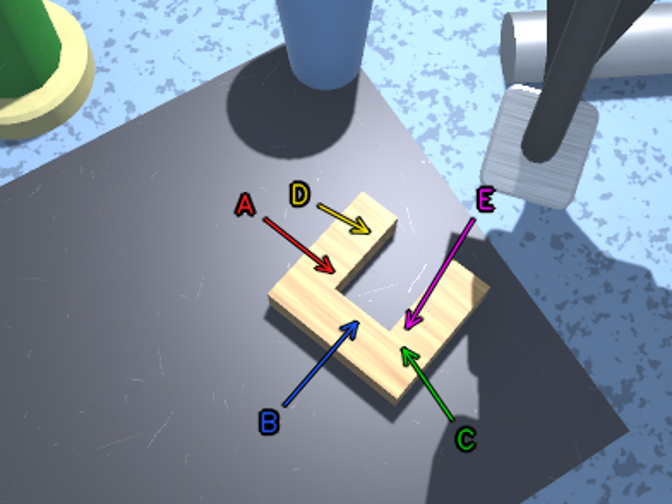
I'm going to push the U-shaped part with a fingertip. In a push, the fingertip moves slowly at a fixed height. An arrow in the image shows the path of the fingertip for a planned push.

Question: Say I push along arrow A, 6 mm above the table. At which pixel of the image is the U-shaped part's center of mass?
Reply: (372, 302)

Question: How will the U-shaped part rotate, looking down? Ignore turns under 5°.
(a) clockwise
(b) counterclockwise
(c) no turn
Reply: c
